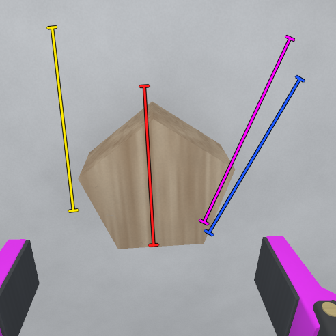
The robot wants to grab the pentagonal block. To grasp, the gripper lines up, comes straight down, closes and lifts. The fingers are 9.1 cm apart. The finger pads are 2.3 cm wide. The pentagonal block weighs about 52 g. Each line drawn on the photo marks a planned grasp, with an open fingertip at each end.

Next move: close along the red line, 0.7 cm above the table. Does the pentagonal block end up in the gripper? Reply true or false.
true
